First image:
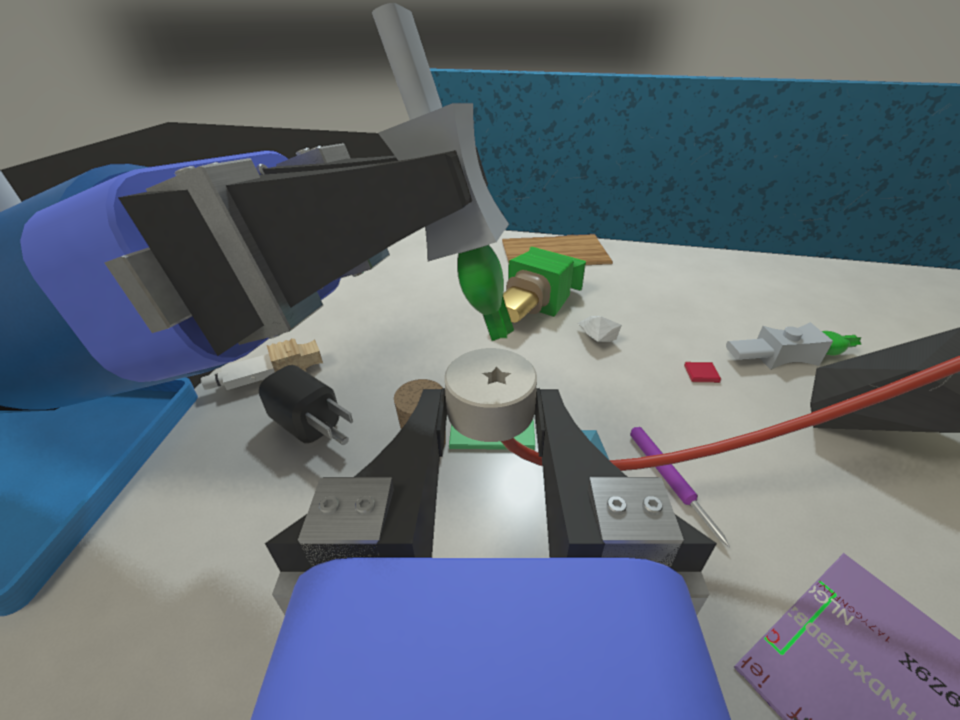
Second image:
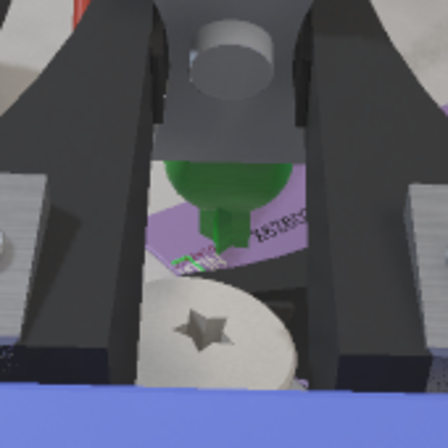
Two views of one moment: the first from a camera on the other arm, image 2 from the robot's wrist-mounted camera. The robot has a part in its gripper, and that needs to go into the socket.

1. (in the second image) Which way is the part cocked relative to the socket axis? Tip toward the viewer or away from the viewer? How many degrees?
21 degrees away

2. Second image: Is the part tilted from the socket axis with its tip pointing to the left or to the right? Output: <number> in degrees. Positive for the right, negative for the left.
6

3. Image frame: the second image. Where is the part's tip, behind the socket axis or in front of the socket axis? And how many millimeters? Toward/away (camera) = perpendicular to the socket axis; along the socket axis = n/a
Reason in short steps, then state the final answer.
The second image: tip at (226, 234), socket at (204, 330)
The first image: tip at (501, 335), socket at (496, 376)
Let g be the gap along the axis, d the offset away from the second image's camera, and s the offset to the right in the second image
s ≈ 0.4 mm
In the second image it looks 13.9 mm out along the axis: 0.78 g + 0.63 d = 13.9
In the first image it looks 1.3 mm across the axis (right is positive): 0.96 d - 0.27 s = 1.3
Solving: g = 16.6 mm, d = 1.5 mm
So: 1.5 mm behind

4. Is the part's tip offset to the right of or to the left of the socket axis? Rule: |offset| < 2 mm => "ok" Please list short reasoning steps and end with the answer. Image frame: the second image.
Tip at (226, 234), socket at (204, 330)
Gap along the axis ≈ 16.7 mm
Pushed straight in, it lands at (208, 324)
Its miss has a component of 2.4 px to the right
Scale that way ≈ 6.48 px/mm
Offset = 2.4 / 6.48 = 0.4 mm
So: ok
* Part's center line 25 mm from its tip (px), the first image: (475, 257)
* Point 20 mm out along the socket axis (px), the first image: (497, 324)
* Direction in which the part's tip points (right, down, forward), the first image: [0.31, 0.86, 0.40]
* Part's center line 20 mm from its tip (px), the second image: (228, 149)
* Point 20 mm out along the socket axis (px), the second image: (226, 221)
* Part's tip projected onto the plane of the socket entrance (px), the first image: (500, 377)

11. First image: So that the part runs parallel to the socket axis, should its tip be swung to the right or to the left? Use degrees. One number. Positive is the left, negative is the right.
18

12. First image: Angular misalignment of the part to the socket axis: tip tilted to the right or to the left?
Right
